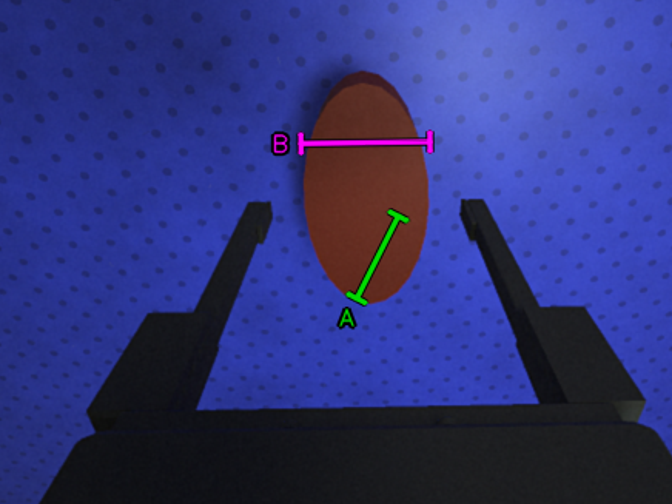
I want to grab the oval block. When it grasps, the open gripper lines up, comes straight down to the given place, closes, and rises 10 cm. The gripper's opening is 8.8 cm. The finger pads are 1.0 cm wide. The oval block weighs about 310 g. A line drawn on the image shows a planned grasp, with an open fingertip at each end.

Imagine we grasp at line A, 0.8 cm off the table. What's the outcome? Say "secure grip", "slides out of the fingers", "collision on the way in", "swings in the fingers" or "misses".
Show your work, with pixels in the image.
Open fingertips: [356, 298] and [398, 216]
Way in: a finger hits the oval block at [406, 235].
Answer: collision on the way in
